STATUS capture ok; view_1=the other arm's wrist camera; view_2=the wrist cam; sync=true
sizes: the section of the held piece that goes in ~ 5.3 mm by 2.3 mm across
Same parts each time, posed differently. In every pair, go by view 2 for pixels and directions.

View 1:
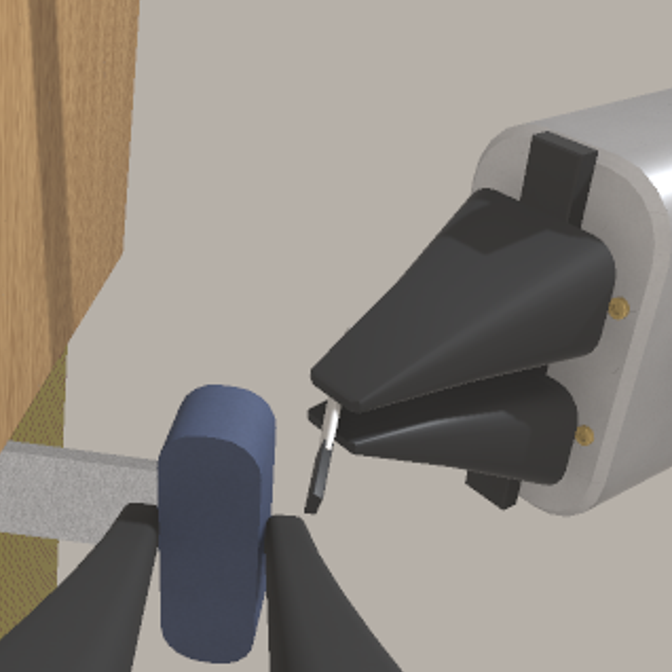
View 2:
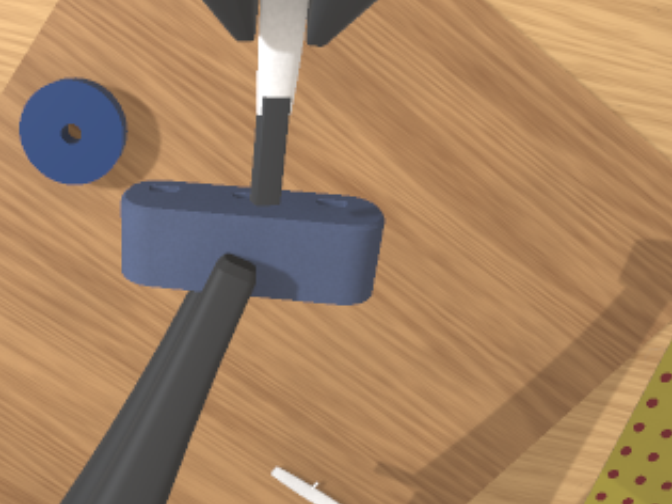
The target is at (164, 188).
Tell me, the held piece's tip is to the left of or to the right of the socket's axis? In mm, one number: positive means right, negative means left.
19.0

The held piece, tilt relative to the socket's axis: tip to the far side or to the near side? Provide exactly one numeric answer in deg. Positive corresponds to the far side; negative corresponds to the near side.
0

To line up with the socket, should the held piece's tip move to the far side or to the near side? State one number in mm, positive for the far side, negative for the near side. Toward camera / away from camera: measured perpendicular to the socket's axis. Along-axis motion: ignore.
20.3
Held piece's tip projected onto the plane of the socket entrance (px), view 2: (263, 234)

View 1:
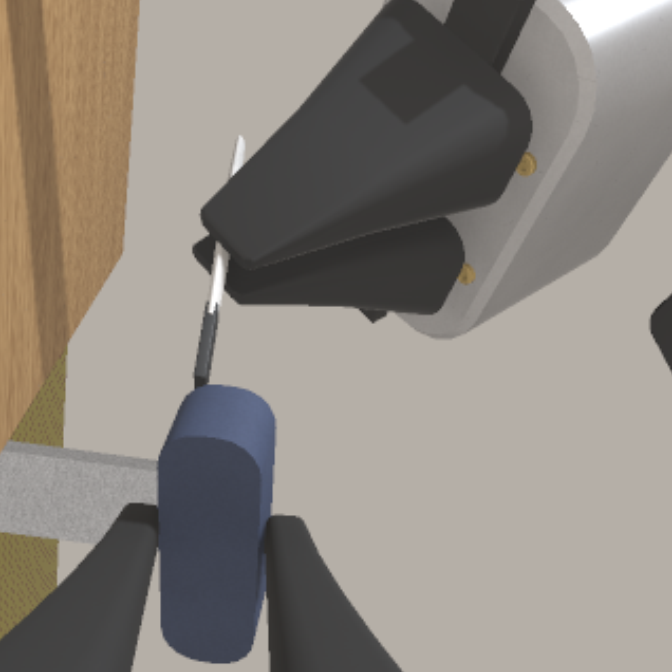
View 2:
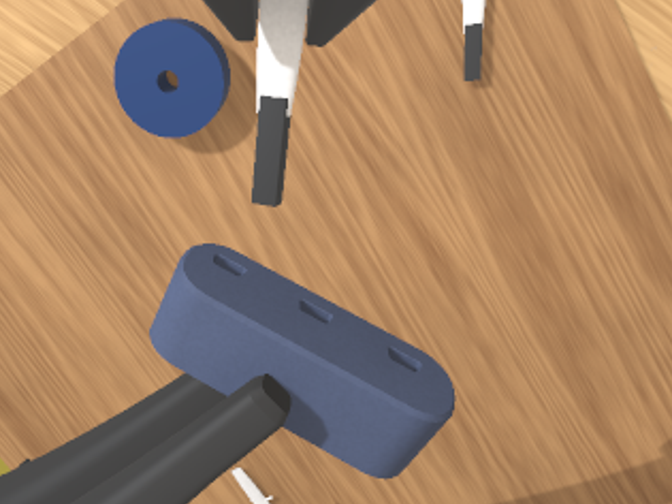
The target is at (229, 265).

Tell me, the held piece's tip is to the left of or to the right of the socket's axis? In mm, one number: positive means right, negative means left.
0.9

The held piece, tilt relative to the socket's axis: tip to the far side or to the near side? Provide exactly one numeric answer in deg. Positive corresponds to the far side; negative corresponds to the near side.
-6

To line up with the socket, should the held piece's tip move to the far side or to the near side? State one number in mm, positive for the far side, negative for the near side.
-4.6
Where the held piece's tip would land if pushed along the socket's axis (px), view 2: (239, 254)

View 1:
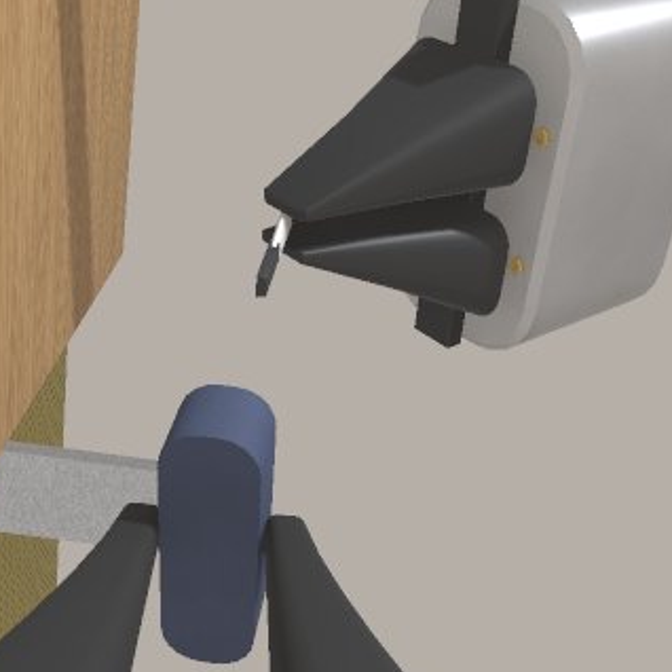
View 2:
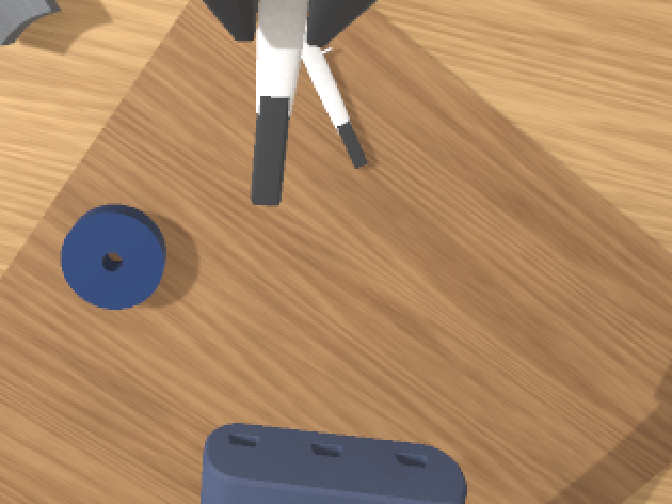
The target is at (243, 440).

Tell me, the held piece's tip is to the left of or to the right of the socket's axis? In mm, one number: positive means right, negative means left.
0.0

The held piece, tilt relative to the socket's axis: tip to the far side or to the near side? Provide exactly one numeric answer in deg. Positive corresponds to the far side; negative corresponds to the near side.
0

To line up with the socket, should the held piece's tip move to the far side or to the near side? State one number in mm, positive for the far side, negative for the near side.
0.0
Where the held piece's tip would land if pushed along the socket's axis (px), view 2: (243, 440)

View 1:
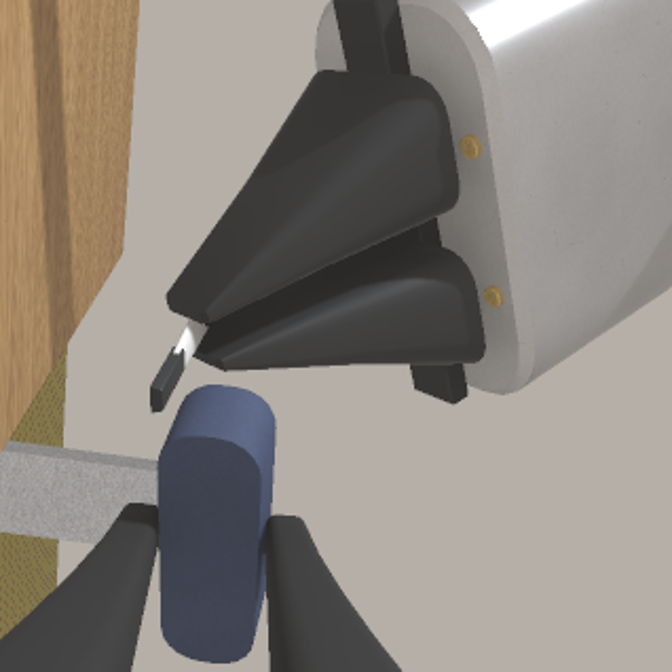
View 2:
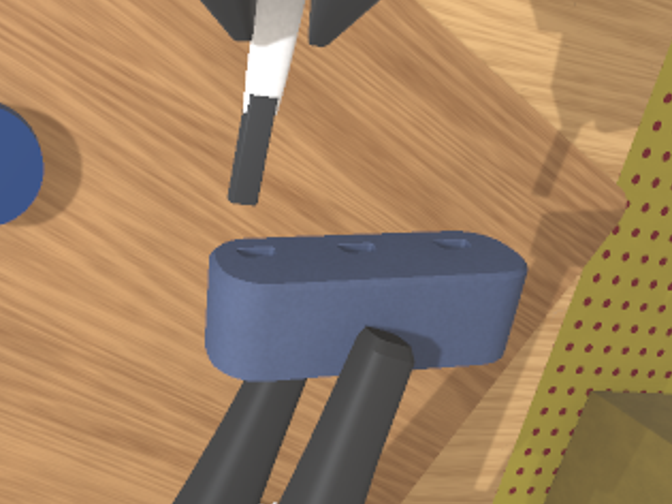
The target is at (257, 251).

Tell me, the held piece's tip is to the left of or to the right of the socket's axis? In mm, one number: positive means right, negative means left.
-2.9

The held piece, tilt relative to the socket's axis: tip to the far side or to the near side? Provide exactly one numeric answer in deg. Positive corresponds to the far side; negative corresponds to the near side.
-2

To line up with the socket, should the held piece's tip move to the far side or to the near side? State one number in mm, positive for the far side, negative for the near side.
-10.8
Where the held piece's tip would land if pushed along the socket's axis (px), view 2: (241, 223)
